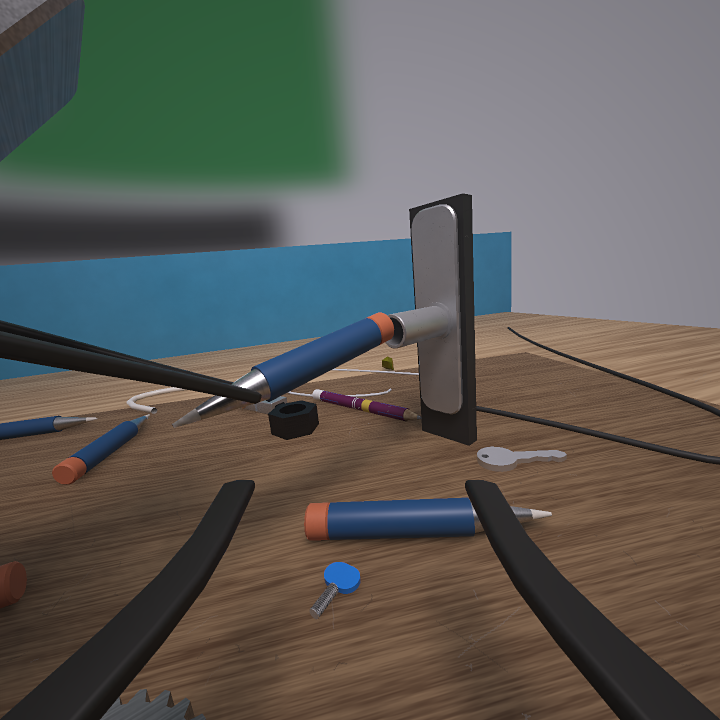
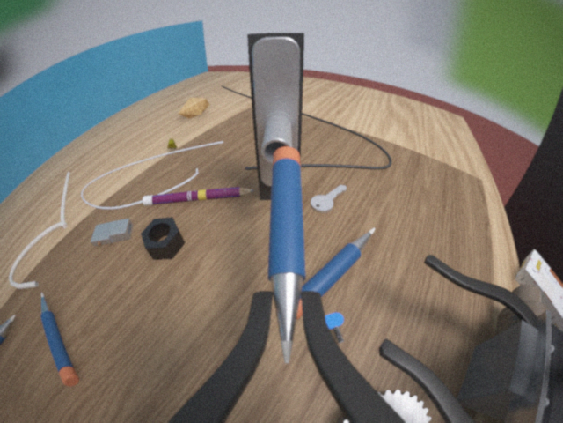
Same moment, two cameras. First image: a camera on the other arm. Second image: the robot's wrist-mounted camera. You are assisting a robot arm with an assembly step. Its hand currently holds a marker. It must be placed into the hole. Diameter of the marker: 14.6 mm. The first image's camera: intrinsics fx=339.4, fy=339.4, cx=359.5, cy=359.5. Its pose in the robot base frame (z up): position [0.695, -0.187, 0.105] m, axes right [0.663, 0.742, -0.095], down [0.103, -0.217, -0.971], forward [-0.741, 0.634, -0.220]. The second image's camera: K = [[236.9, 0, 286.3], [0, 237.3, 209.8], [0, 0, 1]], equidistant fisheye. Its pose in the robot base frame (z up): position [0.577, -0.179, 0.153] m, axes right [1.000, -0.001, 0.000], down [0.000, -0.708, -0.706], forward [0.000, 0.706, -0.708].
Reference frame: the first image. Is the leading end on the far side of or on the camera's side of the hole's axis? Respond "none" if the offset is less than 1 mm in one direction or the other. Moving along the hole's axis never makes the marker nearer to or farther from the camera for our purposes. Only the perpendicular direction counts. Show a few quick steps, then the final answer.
The first image: leading end at [384, 326], hole at [392, 331]
The second image: leading end at [286, 155], hole at [276, 152]
Let g be the gap along the axis, d the offset away from the first image's camera, and s the offset downward in the first image
s ≈ -3.7 mm
In the first image it looks 3.3 mm out along the axis: 0.7 g + 0.72 d + 0.01 s = 3.3
In the second image it looks 5.4 mm across the axis (right is positive): -0.96 d + 0.27 s = 5.4
Solving: g = 11.6 mm, d = -6.7 mm
Final answer: Camera's side

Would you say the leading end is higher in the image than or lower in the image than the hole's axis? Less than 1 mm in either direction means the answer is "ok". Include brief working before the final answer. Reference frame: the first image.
Leading end at [384, 326], hole at [392, 331]
Gap along the axis ≈ 11.7 mm
Pushed straight in, it lands at [400, 322]
Its miss has a component of 7.2 px up in the image
Scale that way ≈ 1.92 px/mm
Offset = 7.2 / 1.92 = 3.8 mm
Final answer: Higher

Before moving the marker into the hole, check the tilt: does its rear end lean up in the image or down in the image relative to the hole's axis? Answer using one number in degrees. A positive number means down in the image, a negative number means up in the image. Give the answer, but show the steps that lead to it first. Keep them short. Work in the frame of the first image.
Leading end at [384, 326]
50 mm back along its center line: [301, 365]
If it were straight, that would be at [297, 345]
The difference has a component of 20.6 px down in the image
At about 2.48 px/mm, that's 20.6 / 2.48 = 8.3 mm
Its rear end leans asin(8.3 / 50) = 10° that way, so its leading end points up in the image
Final answer: 10

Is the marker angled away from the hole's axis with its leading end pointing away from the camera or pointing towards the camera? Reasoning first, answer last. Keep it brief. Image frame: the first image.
If it were straight, the marker would be seen about 45° from end-on
It's seen about 48° from end-on
Its rear end leans 48 - 45 = 3° away from the camera, so its leading end points towards the camera
Final answer: Towards

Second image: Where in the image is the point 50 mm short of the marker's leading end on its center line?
[286, 236]

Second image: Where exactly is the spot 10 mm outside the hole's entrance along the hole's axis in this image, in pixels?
[276, 161]

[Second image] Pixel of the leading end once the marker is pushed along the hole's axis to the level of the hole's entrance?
[286, 145]

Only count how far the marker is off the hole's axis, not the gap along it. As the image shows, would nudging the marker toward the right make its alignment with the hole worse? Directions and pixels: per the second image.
Yes

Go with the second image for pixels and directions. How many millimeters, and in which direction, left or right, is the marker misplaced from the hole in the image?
5.7 mm, right

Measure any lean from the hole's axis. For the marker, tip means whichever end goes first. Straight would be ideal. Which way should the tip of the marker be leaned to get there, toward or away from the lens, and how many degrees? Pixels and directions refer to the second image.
Away from the lens, 10°

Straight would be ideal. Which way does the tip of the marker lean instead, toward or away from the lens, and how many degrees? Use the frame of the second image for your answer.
Toward the lens, 10°
